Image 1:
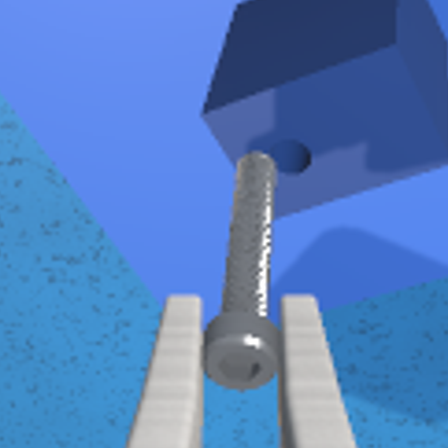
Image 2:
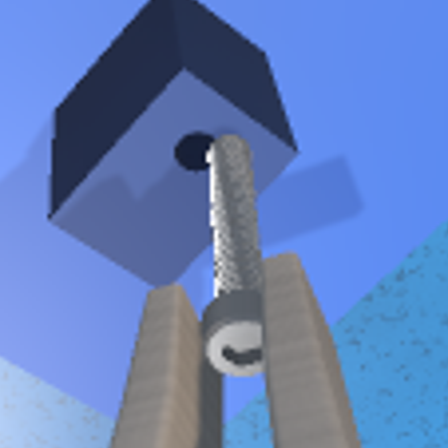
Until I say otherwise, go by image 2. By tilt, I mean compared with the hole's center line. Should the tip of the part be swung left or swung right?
It should be swung left.

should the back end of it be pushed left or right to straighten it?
right

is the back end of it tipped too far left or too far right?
left

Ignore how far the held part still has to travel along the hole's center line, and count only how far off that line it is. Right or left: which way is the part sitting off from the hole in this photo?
right

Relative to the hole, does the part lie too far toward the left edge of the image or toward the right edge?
It lies too far toward the right edge.

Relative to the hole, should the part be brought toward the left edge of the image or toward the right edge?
It should be brought toward the left edge.

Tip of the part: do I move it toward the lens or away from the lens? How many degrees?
Away from the lens, 2.3°

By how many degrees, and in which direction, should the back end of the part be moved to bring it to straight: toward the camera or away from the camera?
2.3°, toward the camera

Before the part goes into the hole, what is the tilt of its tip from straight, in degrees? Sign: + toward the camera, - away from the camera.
+2.3°
